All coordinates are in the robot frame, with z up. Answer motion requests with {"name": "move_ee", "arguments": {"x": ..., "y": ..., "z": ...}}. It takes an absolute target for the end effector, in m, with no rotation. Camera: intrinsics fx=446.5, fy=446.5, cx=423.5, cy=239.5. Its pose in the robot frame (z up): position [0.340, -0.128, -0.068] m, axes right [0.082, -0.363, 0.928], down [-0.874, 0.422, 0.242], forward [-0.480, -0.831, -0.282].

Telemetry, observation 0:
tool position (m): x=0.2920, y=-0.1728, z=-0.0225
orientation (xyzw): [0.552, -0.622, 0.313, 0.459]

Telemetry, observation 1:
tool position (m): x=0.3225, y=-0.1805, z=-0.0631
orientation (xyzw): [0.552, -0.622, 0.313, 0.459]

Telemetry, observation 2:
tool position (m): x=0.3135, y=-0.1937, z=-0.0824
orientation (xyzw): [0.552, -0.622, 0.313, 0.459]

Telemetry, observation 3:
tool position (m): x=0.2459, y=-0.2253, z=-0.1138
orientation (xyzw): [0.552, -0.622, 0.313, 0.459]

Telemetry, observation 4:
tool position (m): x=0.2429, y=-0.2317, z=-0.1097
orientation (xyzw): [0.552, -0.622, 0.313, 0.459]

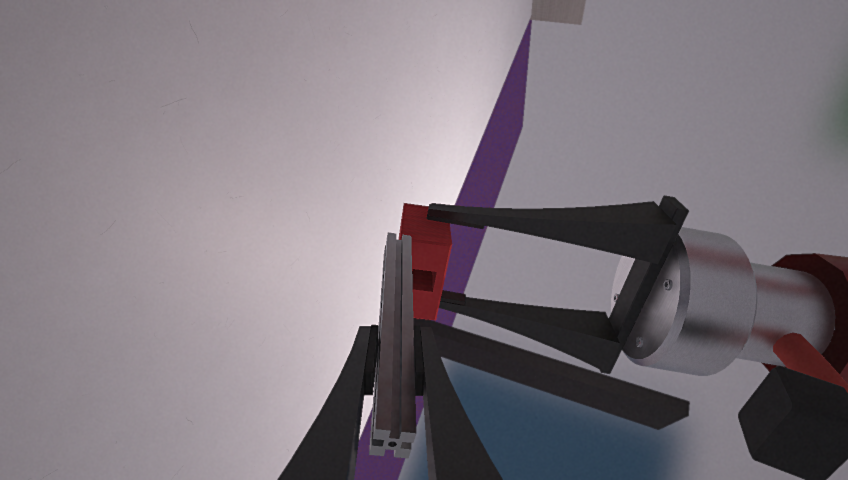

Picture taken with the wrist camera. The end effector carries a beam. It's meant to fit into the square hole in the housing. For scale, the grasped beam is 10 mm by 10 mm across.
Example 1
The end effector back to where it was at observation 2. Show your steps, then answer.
Now at x=0.2429, y=-0.2317, z=-0.1097
Move by x=0.0706, y=0.0380, z=0.0273
x: 0.2429 + 0.0706 = 0.3135
y: -0.2317 + 0.0380 = -0.1937
z: -0.1097 + 0.0273 = -0.0824
Answer: {"name": "move_ee", "arguments": {"x": 0.3135, "y": -0.1937, "z": -0.0824}}

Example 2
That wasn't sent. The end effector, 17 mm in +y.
{"name": "move_ee", "arguments": {"x": 0.2429, "y": -0.2147, "z": -0.1097}}

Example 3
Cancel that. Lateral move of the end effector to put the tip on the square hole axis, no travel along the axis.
{"name": "move_ee", "arguments": {"x": 0.2235, "y": -0.2363, "z": -0.0981}}
